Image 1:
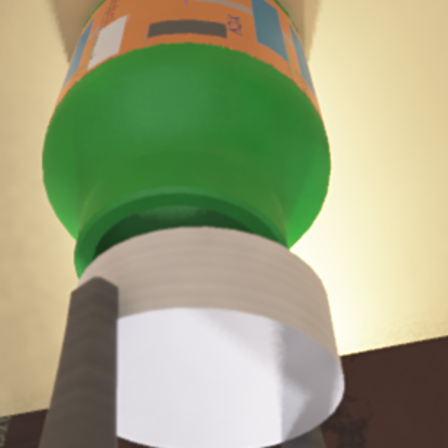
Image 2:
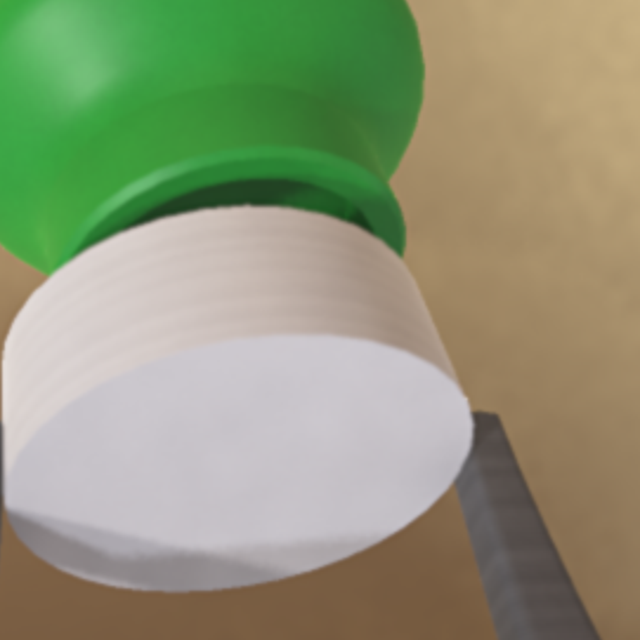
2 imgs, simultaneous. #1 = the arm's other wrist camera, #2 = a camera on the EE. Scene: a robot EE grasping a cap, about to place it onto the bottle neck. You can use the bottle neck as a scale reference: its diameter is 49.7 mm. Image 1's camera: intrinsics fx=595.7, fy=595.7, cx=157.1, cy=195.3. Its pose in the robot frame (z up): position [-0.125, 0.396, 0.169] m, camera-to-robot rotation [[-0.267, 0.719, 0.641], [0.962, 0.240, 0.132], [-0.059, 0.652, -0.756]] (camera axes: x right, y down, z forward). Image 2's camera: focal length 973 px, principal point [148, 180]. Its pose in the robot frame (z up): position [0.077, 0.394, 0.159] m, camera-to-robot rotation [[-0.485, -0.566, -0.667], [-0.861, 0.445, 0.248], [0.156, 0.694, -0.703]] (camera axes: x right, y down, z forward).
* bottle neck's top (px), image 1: [180, 272]
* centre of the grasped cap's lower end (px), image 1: [199, 312]
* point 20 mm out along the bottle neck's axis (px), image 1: [177, 345]
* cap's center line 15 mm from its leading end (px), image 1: [199, 375]
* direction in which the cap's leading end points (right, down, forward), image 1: [0.06, -0.69, 0.72]
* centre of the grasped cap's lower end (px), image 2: [213, 355]
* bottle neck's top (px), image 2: [232, 284]
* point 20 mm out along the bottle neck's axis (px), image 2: [267, 409]
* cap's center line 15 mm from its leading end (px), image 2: [235, 455]
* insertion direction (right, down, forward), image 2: [-0.16, -0.69, 0.70]
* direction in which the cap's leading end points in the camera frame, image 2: [-0.12, -0.67, 0.73]
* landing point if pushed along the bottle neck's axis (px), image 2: [199, 297]
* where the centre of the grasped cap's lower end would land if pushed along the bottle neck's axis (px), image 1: [200, 278]

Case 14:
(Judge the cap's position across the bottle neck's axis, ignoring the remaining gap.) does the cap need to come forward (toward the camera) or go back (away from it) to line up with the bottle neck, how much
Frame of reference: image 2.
forward, 1 mm

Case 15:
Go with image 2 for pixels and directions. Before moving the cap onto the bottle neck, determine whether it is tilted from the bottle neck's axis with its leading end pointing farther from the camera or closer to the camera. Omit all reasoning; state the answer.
farther

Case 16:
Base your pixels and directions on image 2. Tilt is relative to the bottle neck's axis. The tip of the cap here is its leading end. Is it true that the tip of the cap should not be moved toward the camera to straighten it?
No
